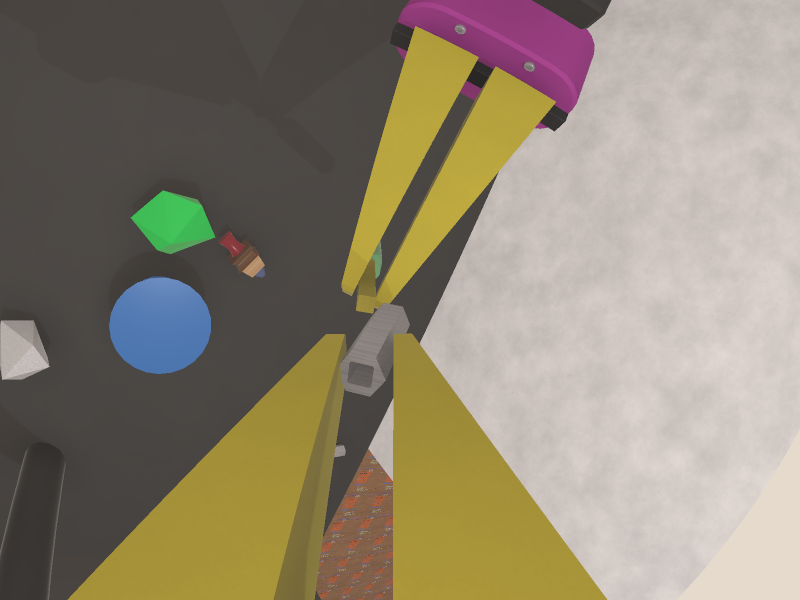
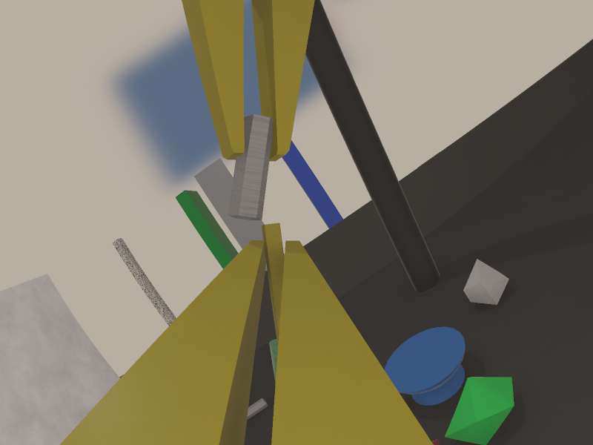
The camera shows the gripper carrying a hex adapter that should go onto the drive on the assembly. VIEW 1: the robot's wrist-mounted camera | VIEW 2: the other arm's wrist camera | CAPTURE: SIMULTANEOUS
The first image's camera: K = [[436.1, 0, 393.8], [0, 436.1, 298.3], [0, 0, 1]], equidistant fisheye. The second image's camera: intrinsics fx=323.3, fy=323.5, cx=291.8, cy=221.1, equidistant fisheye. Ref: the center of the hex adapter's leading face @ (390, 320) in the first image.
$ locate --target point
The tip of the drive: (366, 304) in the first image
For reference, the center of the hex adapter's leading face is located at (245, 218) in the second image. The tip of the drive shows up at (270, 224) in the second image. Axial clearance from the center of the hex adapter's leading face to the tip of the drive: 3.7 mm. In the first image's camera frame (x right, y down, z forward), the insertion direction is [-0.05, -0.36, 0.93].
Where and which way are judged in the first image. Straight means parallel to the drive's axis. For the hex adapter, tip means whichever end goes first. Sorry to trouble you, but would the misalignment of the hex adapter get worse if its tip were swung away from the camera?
Yes

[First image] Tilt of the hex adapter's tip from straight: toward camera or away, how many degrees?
Away, 3.4°

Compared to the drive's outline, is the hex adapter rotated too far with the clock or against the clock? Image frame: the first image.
against

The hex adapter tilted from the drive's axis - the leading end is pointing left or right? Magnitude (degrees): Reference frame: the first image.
13.5 deg right

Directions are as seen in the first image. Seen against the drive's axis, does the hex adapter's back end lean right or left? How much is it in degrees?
13.5 deg left

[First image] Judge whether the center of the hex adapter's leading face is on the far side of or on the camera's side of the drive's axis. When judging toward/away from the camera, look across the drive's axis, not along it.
Far side

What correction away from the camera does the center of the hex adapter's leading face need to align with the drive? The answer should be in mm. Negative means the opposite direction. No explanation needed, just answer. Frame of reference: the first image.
-5.0
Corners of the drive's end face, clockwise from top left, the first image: (358, 294), (376, 297), (373, 313), (355, 310)
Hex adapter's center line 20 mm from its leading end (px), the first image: (378, 342)
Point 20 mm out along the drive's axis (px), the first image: (365, 327)
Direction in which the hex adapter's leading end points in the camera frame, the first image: [0.19, -0.30, 0.93]
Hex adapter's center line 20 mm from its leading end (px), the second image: (251, 169)
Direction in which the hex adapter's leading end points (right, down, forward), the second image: [-0.11, 0.99, -0.10]
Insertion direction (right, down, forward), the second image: [0.13, 0.99, -0.04]
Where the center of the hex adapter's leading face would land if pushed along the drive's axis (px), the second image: (246, 227)
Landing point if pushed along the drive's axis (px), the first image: (390, 316)

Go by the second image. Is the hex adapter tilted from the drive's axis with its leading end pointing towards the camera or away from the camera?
Towards

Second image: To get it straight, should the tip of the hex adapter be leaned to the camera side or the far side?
Lean it 2.2° to the far side.
